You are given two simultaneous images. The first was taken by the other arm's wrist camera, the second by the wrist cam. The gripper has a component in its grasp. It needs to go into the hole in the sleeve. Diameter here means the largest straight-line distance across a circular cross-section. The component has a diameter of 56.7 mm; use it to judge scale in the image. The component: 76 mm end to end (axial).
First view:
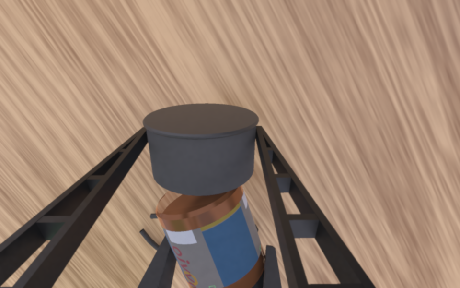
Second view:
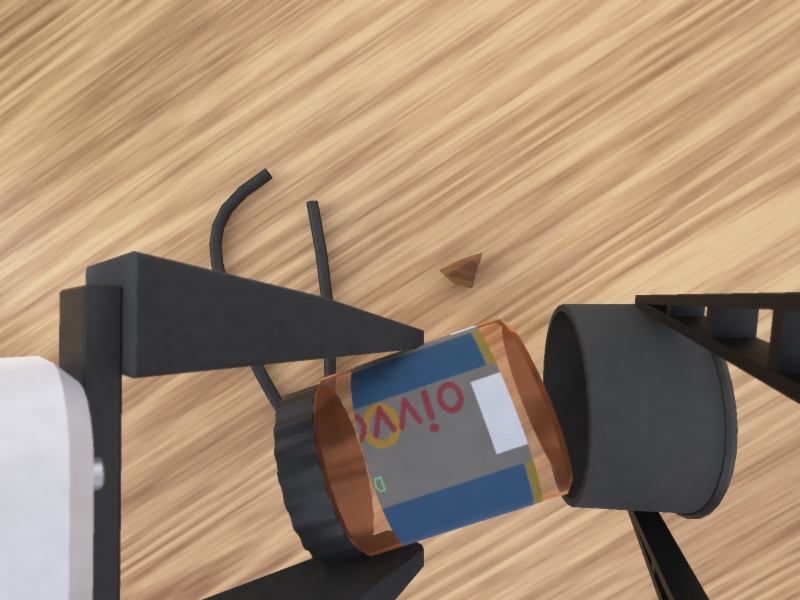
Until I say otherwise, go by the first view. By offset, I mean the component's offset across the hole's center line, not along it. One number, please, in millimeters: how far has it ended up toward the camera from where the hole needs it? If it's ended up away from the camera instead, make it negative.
+9.3 mm
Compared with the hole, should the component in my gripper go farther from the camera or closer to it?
It should go farther from the camera.
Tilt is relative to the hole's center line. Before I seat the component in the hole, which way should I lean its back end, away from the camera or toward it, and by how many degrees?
Away from the camera, by 10 degrees.
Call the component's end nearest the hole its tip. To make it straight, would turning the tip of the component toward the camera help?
Yes
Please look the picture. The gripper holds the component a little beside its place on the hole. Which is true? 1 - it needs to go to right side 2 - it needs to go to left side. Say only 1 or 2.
1
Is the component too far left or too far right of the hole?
left
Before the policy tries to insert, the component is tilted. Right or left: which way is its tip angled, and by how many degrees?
Left, 17 degrees
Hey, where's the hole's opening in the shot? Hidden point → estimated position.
[204, 166]
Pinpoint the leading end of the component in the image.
[197, 189]
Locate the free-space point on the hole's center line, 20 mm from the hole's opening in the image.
[205, 192]
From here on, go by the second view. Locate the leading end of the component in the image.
[533, 400]
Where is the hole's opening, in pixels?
[561, 401]
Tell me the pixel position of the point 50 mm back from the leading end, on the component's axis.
[385, 449]
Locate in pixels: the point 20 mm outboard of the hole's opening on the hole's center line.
[501, 399]
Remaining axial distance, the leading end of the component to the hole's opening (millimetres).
11.1 mm
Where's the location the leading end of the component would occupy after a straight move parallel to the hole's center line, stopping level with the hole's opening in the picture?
[569, 400]
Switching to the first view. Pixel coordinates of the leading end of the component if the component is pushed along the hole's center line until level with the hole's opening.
[196, 174]
